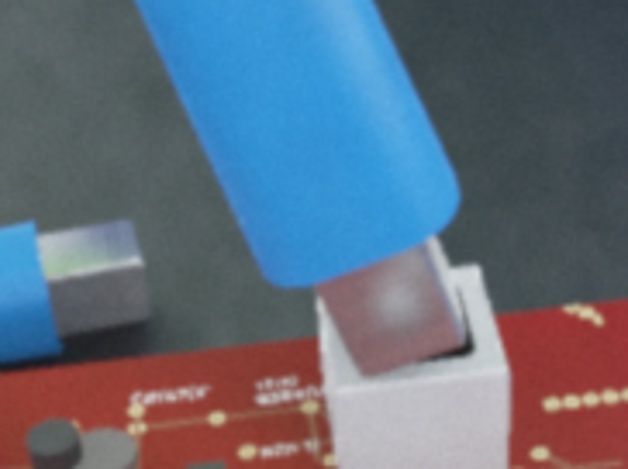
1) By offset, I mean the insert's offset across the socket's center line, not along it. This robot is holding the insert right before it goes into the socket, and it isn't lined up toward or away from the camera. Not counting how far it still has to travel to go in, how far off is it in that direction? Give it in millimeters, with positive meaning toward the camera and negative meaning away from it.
+3.9 mm

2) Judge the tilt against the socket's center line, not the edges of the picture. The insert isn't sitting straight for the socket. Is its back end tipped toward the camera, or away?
Away

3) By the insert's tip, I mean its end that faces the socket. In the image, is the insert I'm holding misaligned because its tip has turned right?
Yes

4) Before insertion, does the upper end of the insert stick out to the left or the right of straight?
left

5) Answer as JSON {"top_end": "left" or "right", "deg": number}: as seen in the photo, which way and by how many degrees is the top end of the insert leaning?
{"top_end": "left", "deg": 18}
